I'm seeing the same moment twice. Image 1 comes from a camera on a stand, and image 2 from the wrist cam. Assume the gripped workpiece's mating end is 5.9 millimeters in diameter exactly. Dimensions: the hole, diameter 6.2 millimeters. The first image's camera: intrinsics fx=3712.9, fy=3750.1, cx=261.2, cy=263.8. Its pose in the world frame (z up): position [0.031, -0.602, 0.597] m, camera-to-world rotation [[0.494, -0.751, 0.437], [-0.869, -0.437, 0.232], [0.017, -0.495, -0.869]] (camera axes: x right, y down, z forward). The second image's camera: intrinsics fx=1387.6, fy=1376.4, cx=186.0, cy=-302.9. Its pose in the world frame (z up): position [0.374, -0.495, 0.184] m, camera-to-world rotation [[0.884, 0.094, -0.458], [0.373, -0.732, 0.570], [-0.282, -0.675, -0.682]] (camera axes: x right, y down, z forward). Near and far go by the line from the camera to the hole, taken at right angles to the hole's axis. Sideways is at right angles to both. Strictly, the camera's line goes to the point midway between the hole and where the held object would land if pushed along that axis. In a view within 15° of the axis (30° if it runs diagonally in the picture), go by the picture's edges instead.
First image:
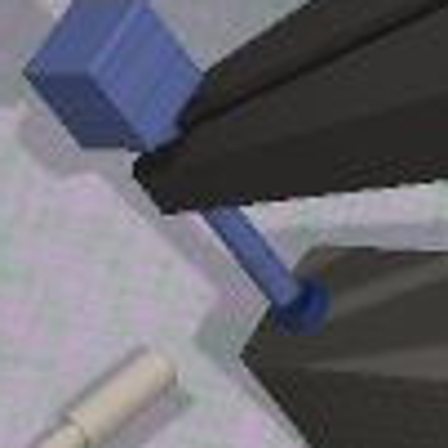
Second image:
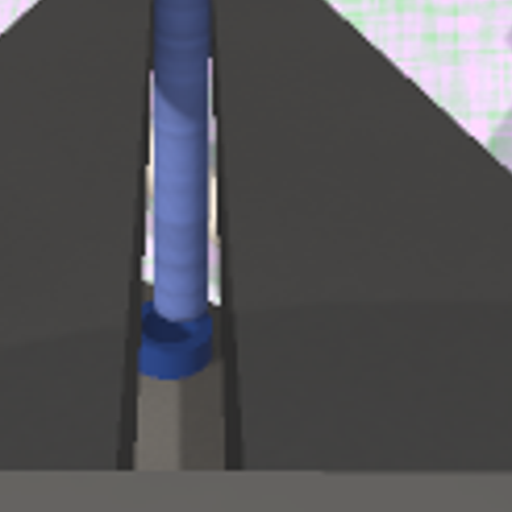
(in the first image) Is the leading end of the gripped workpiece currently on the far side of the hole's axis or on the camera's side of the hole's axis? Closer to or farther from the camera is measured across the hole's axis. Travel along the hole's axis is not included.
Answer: far side
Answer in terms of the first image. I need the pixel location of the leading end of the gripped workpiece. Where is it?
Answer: (287, 297)
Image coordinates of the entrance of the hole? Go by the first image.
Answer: (297, 299)
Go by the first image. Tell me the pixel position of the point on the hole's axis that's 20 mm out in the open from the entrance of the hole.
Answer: (237, 222)
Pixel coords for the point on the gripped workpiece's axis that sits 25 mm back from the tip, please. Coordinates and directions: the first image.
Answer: (212, 200)
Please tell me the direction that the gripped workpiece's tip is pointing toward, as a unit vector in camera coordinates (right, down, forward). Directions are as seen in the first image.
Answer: [0.52, 0.66, 0.55]
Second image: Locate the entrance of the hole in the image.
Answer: (169, 325)
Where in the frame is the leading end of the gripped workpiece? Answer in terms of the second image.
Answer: (181, 311)
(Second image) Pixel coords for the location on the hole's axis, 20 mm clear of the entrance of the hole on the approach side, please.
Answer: (169, 155)
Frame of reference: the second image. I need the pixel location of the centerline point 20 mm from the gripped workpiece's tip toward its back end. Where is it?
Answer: (182, 144)
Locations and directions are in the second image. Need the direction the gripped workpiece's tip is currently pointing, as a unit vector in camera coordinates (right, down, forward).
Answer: [-0.01, 0.98, 0.19]
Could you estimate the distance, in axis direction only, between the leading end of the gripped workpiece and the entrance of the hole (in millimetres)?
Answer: 0.1
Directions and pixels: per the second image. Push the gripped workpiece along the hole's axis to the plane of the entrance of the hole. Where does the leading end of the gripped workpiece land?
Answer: (181, 313)
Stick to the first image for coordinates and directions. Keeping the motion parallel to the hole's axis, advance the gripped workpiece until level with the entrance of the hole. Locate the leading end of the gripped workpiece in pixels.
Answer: (288, 298)
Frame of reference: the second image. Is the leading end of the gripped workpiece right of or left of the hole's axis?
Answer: right
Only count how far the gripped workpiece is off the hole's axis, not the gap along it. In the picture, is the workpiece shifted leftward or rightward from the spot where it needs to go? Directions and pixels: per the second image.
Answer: It's shifted rightward.
